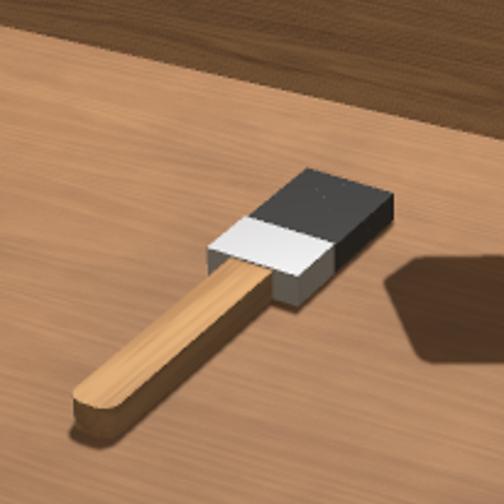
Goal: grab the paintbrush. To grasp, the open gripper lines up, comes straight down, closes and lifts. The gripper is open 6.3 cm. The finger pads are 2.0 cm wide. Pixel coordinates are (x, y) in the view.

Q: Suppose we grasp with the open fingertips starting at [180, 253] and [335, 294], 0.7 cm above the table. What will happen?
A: It's held firmly, and lifts cleanly.
